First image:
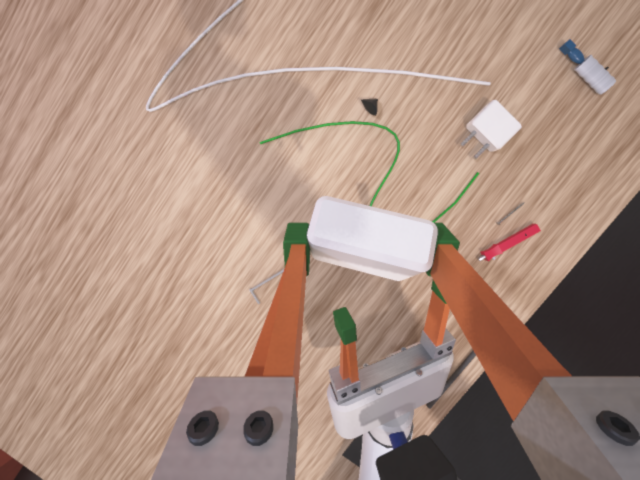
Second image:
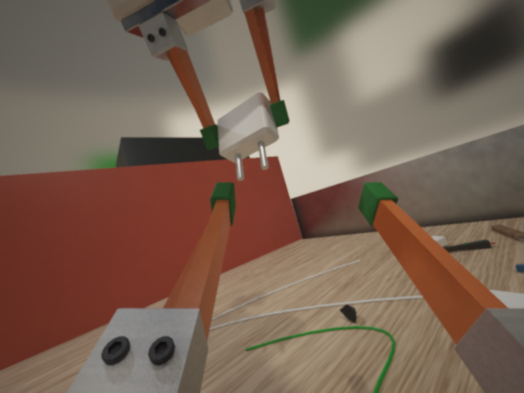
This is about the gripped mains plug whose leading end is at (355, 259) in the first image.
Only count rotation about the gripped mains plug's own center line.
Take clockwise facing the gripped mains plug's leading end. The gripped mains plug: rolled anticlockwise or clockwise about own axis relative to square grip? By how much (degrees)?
15° anticlockwise
